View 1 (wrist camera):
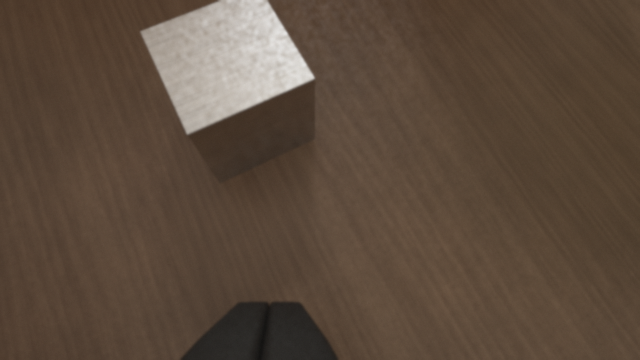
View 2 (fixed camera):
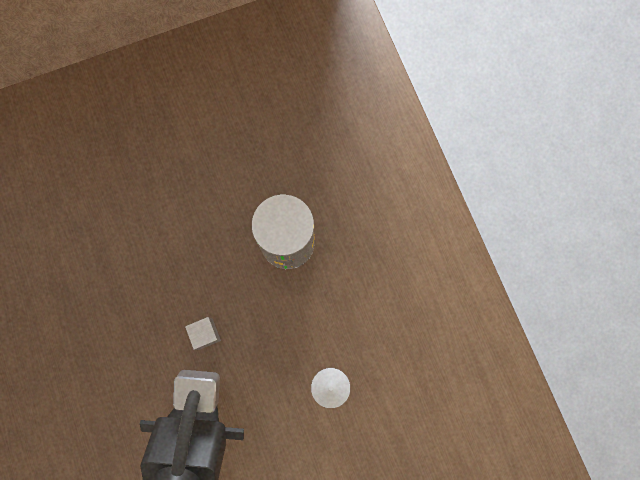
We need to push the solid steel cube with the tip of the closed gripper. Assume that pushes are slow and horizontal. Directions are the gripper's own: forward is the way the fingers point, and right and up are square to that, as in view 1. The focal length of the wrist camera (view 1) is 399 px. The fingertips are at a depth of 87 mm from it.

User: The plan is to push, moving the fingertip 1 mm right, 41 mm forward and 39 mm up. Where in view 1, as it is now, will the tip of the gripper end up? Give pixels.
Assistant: (282, 89)

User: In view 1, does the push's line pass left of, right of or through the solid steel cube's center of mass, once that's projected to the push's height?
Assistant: Right of it

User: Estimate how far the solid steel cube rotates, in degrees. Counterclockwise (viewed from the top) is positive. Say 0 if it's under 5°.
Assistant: 21

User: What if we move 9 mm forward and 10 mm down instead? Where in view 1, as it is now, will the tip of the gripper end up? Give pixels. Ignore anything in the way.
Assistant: (275, 317)

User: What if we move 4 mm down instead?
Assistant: (271, 326)
